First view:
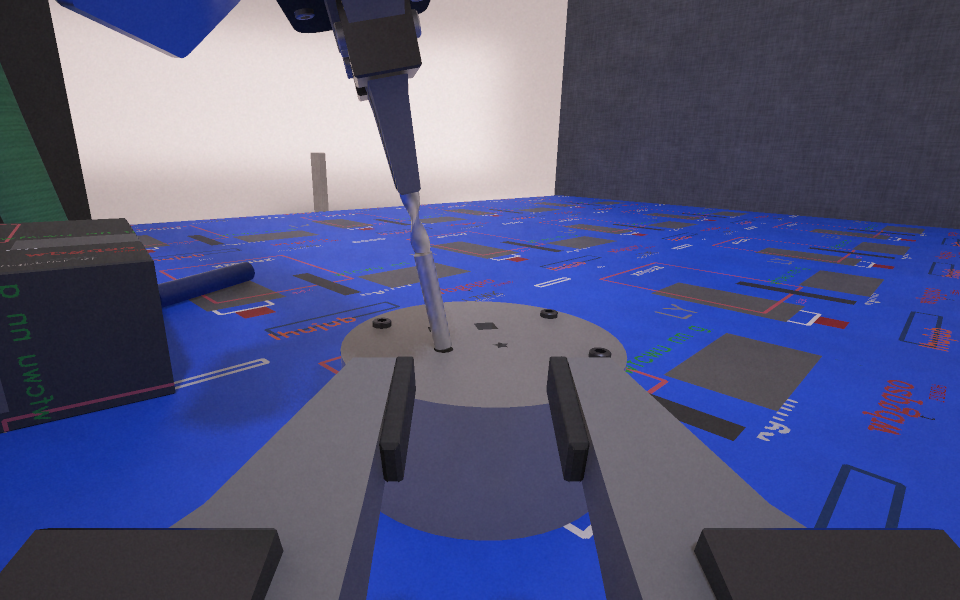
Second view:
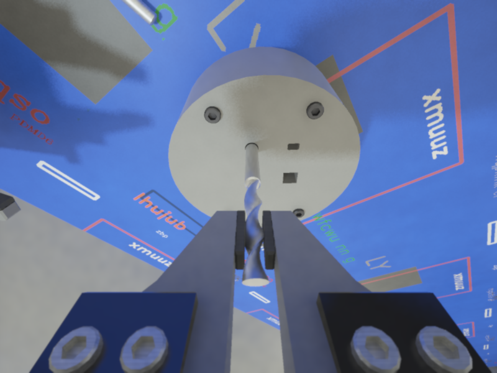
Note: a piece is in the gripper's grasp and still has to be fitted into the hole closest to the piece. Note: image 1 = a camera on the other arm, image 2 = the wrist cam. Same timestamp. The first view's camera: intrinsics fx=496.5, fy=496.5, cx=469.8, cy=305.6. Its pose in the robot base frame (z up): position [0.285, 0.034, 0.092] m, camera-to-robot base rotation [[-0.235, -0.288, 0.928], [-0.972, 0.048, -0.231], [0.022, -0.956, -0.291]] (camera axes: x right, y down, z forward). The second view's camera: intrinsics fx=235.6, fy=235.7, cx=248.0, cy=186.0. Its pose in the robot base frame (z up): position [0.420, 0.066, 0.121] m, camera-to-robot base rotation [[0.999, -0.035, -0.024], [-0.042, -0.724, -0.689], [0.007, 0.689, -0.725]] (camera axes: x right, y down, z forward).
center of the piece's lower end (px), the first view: (443, 347)
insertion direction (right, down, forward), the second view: [-0.01, -0.69, 0.72]
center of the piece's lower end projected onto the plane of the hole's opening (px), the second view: (251, 148)
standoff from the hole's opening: 0.5 mm
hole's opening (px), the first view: (443, 349)
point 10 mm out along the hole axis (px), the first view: (443, 317)
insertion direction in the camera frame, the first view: [-0.02, 0.96, 0.29]
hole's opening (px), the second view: (251, 148)

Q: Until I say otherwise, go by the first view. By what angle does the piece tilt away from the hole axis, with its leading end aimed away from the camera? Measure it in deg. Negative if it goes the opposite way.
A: 2

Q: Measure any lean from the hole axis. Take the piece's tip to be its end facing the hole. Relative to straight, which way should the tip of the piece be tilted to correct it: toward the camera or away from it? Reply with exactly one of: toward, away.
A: toward
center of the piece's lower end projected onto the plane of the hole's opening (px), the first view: (443, 349)
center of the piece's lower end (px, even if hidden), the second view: (251, 149)

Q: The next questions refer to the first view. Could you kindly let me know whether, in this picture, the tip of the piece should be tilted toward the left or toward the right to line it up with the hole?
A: The tip should be tilted toward the left.

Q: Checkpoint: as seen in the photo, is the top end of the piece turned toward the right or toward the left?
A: left
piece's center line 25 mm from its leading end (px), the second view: (252, 178)
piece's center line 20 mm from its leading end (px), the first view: (429, 283)
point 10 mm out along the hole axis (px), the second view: (252, 162)
